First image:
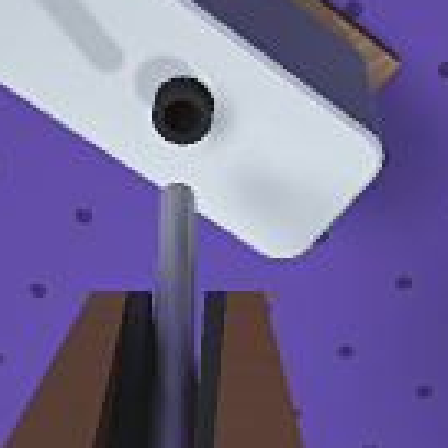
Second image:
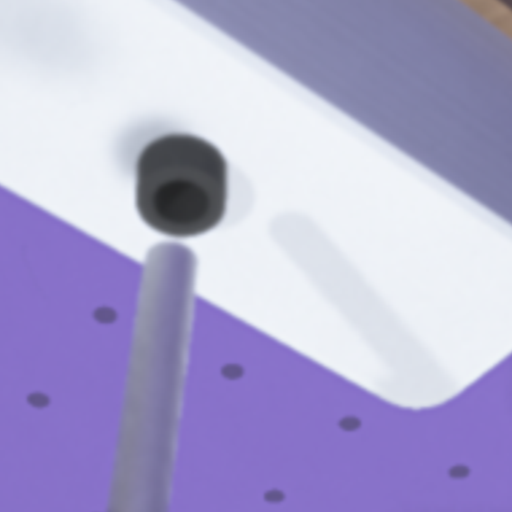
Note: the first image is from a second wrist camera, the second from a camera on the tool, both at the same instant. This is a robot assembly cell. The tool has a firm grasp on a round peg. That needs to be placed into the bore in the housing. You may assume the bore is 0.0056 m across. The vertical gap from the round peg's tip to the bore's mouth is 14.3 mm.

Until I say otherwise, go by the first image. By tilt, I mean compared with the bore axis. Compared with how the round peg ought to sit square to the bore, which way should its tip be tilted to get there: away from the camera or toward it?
Toward it
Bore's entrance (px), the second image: (180, 203)
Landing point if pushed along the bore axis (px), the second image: (177, 155)
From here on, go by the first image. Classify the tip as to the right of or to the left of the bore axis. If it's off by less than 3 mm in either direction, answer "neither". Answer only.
neither
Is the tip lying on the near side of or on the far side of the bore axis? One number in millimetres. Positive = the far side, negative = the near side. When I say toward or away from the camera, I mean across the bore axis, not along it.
6
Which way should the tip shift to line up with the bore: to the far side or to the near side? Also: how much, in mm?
Near side, 6 mm
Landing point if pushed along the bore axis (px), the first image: (184, 152)
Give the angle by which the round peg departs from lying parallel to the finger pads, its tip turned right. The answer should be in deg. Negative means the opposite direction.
-4.1
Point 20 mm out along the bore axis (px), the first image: (172, 179)
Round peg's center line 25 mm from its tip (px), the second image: (141, 479)
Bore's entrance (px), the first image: (182, 117)
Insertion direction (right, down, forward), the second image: [0.01, -0.81, 0.59]
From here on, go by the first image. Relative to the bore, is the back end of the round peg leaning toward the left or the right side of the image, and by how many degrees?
Toward the right side, 3.1 degrees
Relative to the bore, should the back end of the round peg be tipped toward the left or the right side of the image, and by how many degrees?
Toward the left side, 3.1 degrees
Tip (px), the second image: (172, 258)
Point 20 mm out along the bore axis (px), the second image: (173, 349)
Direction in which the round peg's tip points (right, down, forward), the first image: [-0.07, -0.53, 0.85]
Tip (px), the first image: (177, 197)
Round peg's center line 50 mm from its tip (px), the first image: (173, 406)
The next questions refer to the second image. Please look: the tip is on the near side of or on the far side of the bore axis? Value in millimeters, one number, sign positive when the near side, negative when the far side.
6
